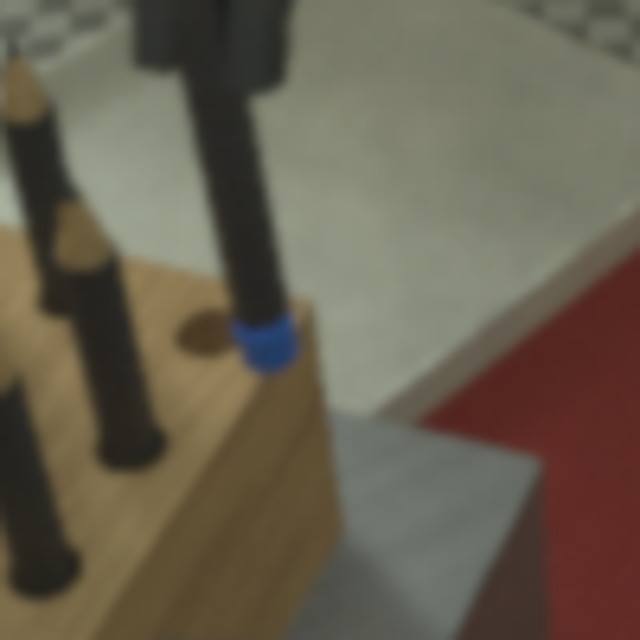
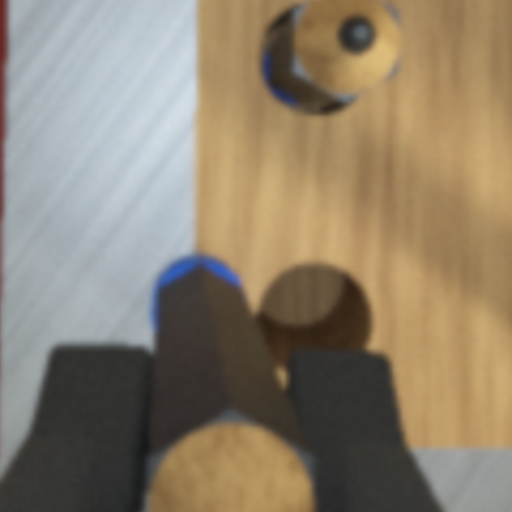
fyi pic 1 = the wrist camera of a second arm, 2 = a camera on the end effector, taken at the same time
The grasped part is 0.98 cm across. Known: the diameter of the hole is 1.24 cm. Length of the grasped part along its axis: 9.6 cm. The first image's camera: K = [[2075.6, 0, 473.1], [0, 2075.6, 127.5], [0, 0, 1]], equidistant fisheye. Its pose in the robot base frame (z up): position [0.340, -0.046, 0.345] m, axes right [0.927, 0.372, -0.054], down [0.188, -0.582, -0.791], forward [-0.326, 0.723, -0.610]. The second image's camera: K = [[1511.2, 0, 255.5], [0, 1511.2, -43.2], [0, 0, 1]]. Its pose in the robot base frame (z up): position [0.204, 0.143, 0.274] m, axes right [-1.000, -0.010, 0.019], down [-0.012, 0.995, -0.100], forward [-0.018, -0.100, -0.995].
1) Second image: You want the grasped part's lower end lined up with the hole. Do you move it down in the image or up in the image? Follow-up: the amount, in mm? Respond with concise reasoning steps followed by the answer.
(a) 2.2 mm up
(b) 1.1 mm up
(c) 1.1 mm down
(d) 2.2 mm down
Leading end at (197, 300), hole at (314, 321)
Gap along the axis ≈ 0.3 mm
Pushed straight in, it lands at (198, 300)
Its miss has a component of 21.4 px up in the image
Scale that way ≈ 9.66 px/mm
Offset = 21.4 / 9.66 = 2.2 mm
Answer: d
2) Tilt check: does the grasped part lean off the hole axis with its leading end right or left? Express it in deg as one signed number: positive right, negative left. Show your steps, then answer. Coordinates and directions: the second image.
Leading end at (197, 300)
50 mm back along its center line: (212, 389)
If it were straight, that would be at (184, 387)
The difference has a component of 27.8 px right
At about 13.84 px/mm, that's 27.8 / 13.84 = 2.0 mm
Its back end leans asin(2.0 / 50) = 2° that way, so its leading end points left
Answer: -2
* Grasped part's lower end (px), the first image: (270, 357)
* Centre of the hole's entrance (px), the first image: (210, 333)
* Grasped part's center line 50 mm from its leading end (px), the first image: (220, 110)
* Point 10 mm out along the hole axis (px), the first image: (201, 288)
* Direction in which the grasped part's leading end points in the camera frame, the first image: [0.09, 0.80, 0.59]
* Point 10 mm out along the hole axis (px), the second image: (320, 335)
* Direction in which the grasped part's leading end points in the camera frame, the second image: [-0.06, 0.10, 0.99]
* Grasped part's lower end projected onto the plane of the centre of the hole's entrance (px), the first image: (270, 358)
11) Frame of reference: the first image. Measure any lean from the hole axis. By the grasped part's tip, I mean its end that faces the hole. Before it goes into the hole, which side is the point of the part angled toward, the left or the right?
It's angled toward the right.
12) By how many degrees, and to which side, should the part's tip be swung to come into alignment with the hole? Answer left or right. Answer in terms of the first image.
2 degrees, left
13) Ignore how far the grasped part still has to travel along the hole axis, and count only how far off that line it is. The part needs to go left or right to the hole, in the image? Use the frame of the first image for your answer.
Left
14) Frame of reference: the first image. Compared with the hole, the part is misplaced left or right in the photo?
Right
